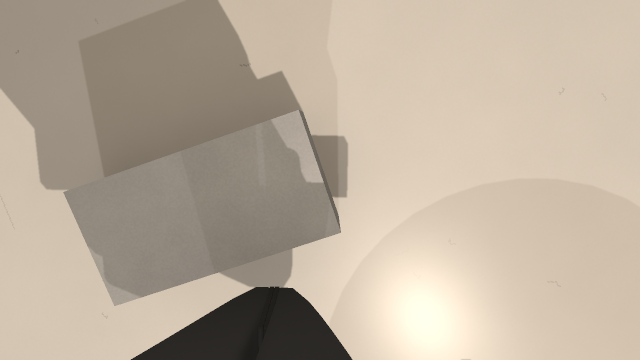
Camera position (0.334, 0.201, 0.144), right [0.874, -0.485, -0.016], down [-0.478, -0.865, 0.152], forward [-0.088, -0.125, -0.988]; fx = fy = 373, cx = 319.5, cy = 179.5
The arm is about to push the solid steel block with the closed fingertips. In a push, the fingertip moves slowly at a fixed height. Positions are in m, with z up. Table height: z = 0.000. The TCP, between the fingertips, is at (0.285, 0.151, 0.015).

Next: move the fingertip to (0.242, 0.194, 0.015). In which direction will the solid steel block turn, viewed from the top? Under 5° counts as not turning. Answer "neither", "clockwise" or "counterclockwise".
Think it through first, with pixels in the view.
The push goes from (274, 306) to (113, 265).
In the view, it goes mostly left.
The center of mass is at (213, 204).
The push's line passes below the center of mass.
Pushing left, below the center of mass, turns it clockwise.
Answer: clockwise

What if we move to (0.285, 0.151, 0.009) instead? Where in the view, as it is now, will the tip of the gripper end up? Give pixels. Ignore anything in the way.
(277, 298)

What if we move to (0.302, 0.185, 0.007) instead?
(271, 201)
